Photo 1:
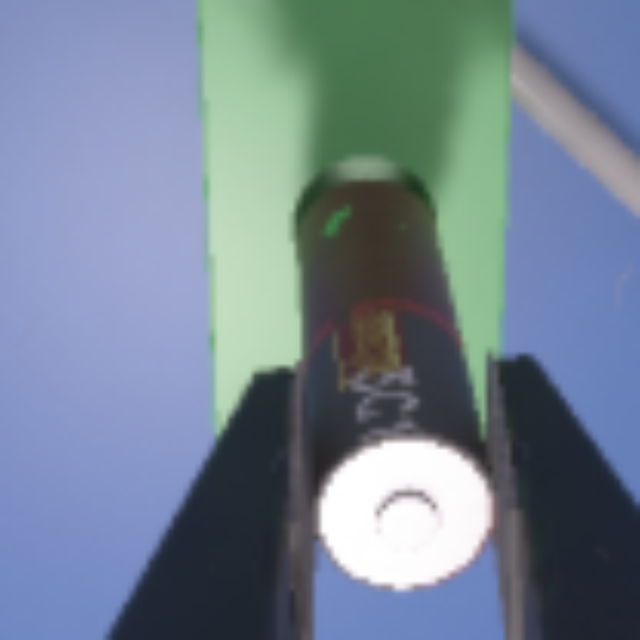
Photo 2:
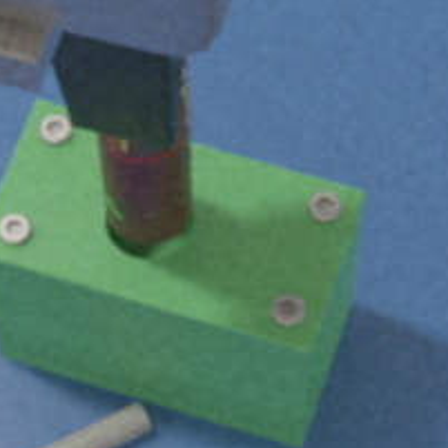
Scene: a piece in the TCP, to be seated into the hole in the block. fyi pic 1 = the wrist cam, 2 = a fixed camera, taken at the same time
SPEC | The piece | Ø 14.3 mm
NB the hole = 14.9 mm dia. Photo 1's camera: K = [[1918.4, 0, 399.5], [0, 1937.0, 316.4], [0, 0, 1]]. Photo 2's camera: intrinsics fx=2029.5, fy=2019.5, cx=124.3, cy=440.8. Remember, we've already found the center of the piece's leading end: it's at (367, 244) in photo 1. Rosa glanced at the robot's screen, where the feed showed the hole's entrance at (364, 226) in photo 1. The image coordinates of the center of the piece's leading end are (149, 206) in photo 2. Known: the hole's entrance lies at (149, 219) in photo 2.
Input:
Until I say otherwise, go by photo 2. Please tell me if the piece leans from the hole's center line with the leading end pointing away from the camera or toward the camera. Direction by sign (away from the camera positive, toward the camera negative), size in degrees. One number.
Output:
0
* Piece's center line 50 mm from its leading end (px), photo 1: (406, 515)
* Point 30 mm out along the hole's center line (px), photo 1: (384, 364)
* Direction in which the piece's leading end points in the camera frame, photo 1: [-0.07, -0.44, 0.89]
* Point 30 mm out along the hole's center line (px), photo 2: (141, 127)
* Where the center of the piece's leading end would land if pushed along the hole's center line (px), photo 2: (150, 219)
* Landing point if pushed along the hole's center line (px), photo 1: (364, 224)
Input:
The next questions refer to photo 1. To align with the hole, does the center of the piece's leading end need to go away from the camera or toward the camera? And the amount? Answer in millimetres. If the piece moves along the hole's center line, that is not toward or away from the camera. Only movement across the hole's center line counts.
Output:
Away, 0.2 mm
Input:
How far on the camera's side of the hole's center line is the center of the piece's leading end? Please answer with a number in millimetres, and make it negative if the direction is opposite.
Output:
0.2
